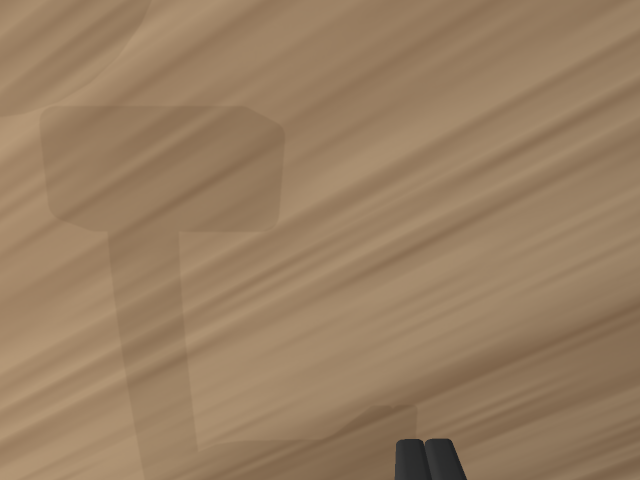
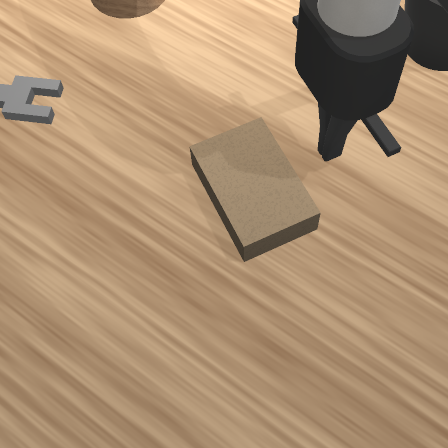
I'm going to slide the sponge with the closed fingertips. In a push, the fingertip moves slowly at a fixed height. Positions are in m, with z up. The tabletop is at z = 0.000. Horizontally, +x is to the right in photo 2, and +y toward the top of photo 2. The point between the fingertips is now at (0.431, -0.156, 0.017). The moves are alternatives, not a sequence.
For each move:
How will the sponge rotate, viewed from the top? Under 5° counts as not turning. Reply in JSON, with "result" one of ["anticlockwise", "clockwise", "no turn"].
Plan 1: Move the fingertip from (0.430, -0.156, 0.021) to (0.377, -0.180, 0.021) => {"result": "no turn"}
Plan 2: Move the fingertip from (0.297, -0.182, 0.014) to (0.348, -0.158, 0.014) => {"result": "clockwise"}
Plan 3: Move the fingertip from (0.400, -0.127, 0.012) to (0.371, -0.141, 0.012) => {"result": "anticlockwise"}
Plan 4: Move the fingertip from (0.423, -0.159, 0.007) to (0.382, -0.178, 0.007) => {"result": "no turn"}
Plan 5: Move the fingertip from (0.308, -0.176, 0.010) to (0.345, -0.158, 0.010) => {"result": "clockwise"}
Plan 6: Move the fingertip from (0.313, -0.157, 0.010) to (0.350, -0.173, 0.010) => {"result": "clockwise"}
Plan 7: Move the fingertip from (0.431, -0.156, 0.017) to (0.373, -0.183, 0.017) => {"result": "no turn"}
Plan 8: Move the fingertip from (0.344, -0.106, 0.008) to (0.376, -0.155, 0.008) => {"result": "clockwise"}
